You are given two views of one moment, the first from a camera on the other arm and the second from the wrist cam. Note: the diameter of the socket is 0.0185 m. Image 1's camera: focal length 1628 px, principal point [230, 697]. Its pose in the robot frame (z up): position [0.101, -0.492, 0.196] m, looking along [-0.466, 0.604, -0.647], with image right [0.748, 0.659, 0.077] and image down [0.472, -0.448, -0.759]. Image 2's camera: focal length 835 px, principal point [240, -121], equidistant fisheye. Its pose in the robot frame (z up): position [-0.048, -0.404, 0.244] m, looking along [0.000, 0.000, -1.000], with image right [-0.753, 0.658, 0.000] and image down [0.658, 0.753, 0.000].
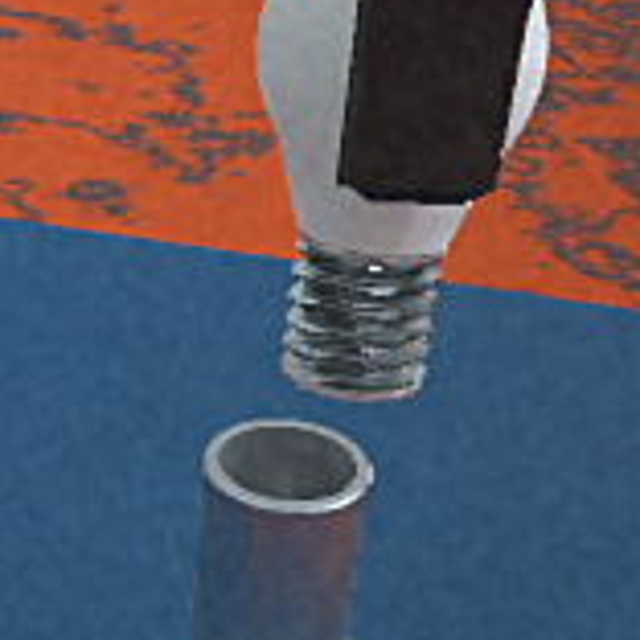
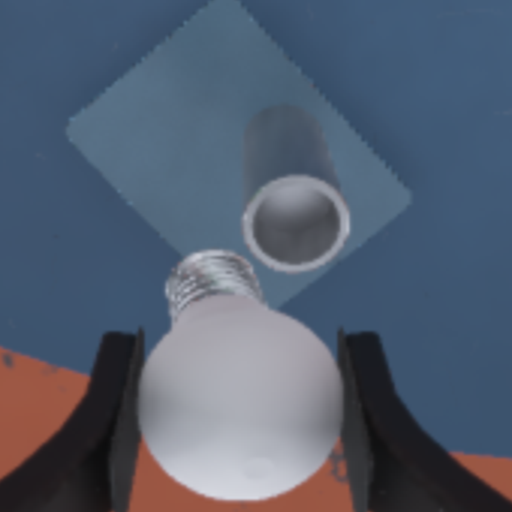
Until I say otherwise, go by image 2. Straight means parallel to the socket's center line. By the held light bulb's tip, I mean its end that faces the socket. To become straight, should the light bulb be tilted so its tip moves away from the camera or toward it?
It should be tilted so its tip moves away from the camera.

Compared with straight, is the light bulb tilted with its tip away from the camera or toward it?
It's tilted with its tip toward the camera.

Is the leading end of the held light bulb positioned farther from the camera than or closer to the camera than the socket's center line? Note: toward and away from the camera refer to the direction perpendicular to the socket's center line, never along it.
farther

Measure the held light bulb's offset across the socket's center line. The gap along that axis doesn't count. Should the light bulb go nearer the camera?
Yes

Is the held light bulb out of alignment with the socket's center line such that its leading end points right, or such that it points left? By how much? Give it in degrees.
8° left

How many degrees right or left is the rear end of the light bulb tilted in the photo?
8° right.
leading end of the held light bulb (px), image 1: [350, 377]
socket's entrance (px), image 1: [287, 462]
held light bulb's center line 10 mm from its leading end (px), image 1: [363, 293]
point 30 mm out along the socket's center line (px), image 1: [312, 250]
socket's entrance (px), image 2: [296, 226]
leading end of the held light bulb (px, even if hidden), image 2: [211, 285]
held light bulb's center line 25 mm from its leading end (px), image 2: [230, 362]
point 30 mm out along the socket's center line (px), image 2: [307, 292]
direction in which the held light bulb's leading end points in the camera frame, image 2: [-0.15, -0.05, 0.99]
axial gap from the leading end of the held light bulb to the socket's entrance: 22 mm
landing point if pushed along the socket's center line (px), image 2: [215, 236]
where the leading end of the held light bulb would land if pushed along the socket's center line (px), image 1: [328, 535]
